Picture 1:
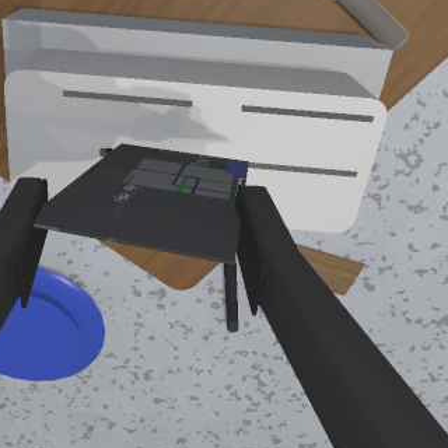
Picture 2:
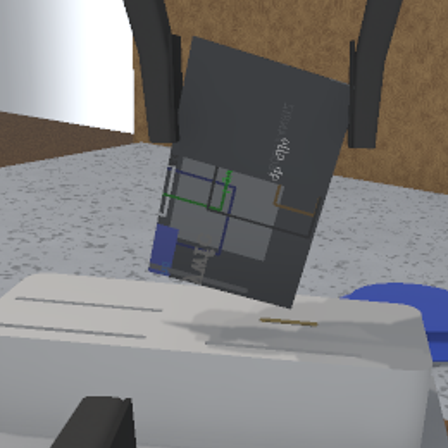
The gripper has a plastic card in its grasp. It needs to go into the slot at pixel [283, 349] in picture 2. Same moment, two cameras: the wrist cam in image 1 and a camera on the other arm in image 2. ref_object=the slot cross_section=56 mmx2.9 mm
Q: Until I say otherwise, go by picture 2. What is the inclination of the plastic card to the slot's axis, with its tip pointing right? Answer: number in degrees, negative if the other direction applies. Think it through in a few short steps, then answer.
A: Tip at (220, 290)
50 mm back along its center line: (251, 166)
If it were straight, that would be at (225, 154)
The difference has a component of 27.3 px right
At about 2.96 px/mm, that's 27.3 / 2.96 = 9.2 mm
Its rear end leans asin(9.2 / 50) = 11° that way, so its tip points left
Answer: -11
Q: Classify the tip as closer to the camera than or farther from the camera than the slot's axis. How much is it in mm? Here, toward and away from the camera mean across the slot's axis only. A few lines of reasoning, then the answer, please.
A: Picture 2: tip at (220, 290), slot at (283, 349)
Picture 1: tip at (183, 153), slot at (127, 98)
Let g be the gap along the axis, d the offset away from picture 2's camera, and s the offset to the right in picture 2
s ≈ -23.8 mm
In picture 2 it looks 20.2 mm out along the axis: 0.92 g + 0.4 d + 0.02 s = 20.2
In picture 1 it looks 15.4 mm out along the axis: 0.35 g + 0.89 d + 0.28 s = 15.4
Solving: g = 14.1 mm, d = 19.2 mm
Answer: 19.2 mm farther
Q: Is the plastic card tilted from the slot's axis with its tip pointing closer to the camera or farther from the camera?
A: farther
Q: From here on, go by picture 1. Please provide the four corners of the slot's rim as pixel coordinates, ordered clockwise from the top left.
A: (63, 90), (192, 100), (192, 107), (63, 96)
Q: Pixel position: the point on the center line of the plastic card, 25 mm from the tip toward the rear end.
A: (171, 170)
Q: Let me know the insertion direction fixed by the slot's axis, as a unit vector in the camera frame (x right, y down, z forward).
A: [0.06, -0.42, 0.91]
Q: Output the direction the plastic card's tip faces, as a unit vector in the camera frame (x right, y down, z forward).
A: [0.25, -0.23, 0.94]
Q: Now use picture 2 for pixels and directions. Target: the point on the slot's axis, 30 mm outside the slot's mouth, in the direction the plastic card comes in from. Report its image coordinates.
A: (289, 269)
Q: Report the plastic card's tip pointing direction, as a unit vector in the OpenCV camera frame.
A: [-0.29, 0.80, 0.52]
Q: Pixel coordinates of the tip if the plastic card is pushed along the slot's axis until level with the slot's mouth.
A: (219, 325)
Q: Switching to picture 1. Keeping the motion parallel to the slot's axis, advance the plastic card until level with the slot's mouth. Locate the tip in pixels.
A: (182, 138)
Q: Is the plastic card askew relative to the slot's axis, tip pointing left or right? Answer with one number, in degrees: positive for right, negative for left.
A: 12
